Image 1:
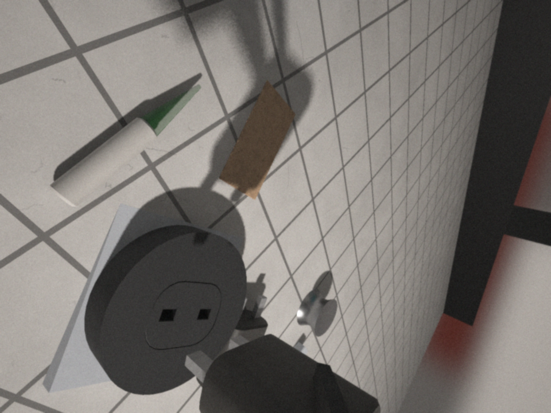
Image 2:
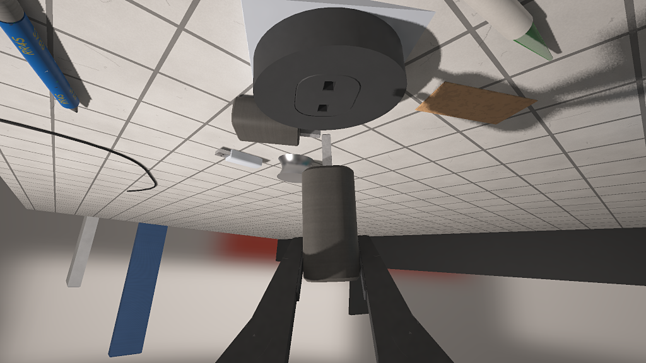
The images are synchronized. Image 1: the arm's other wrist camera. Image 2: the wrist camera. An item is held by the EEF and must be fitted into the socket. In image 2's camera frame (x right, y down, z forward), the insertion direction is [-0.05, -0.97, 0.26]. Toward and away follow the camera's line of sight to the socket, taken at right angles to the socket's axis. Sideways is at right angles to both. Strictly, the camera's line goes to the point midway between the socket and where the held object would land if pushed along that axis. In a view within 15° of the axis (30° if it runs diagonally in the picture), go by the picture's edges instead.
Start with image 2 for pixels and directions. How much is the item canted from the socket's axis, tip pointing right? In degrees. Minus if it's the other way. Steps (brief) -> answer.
Tip at (327, 145)
50 mm back along its center line: (331, 249)
If it were straight, that would be at (333, 249)
The difference has a component of 2.3 px left
At about 2.23 px/mm, that's 2.3 / 2.23 = 1.0 mm
Its tail end leans asin(1.0 / 50) = 1° that way, so its tip points right
Answer: 1

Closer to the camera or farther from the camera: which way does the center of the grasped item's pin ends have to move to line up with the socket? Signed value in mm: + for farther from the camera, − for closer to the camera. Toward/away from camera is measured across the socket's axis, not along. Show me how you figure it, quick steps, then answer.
Image 2: tip at (327, 145), socket at (326, 98)
Image 1: tip at (214, 348), socket at (187, 314)
Let g be the gap along the axis, d the offset away from image 2's camera, and s the offset to the right in image 2
s ≈ -1.1 mm
In image 2 it looks 22.3 mm out along the axis: 0.86 g + 0.51 d = 22.3
In image 1 it looks 4.4 mm across the axis (down is positive): -0.6 d - 0.8 s = 4.4
Solving: g = 29.4 mm, d = -5.9 mm
Answer: 5.9

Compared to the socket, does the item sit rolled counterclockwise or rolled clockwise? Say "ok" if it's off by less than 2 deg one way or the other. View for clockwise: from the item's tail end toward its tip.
counterclockwise
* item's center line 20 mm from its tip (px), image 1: (247, 375)
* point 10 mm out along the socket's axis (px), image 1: (199, 322)
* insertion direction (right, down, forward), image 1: [-0.75, -0.15, 0.64]
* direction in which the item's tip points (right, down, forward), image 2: [-0.03, -0.97, 0.25]
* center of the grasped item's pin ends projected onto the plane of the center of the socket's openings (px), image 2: (323, 92)
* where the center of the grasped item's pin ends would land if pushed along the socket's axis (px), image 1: (177, 319)

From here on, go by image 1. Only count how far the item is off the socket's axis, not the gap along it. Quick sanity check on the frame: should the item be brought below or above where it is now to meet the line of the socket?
Above
